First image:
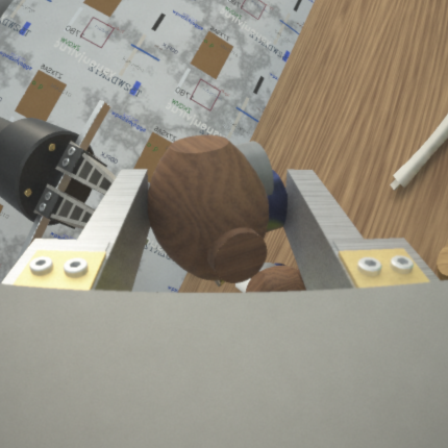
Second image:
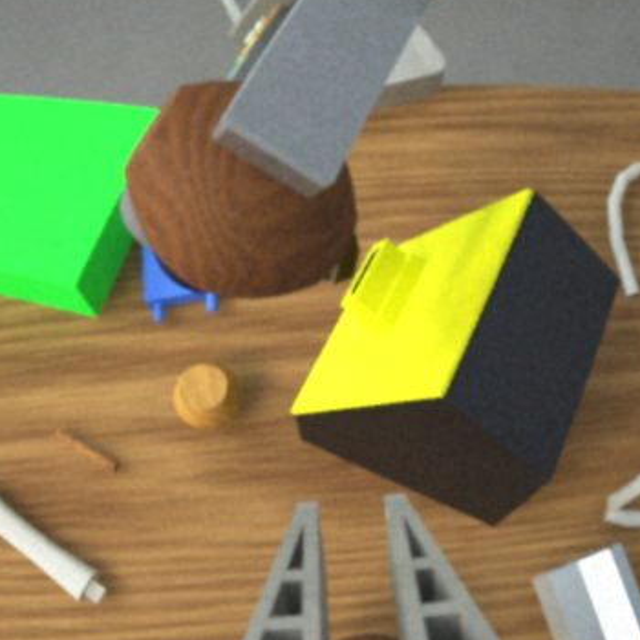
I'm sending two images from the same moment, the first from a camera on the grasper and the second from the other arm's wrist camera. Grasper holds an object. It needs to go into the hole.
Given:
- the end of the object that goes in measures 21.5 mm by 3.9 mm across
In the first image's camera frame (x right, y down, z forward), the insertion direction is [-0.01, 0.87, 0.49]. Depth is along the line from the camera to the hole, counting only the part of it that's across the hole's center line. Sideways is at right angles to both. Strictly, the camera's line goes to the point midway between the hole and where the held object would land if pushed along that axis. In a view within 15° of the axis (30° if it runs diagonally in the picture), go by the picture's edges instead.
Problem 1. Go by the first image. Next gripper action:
Swing the object's rear end 8.4° right and 3.3° towards the camera, pivoting on its tip. Roll it 16.3° clockwise, as seen from its rear end. Shift the object 65.4 mm right and 7.6 mm towards the camera. Then slide it straight in.
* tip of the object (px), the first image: (216, 280)
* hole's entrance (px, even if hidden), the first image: (358, 361)
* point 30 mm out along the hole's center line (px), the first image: (379, 312)
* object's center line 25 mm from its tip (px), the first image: (209, 227)
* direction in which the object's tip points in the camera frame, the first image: [0.11, 0.91, 0.40]
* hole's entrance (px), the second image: (364, 271)
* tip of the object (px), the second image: (354, 264)
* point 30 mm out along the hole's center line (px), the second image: (295, 218)
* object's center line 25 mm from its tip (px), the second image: (272, 207)
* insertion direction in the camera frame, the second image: [0.75, 0.51, 0.42]
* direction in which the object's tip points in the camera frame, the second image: [0.73, 0.42, 0.54]
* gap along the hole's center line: 23.3 mm
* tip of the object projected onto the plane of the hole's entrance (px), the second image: (424, 319)
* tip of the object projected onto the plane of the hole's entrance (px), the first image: (215, 319)
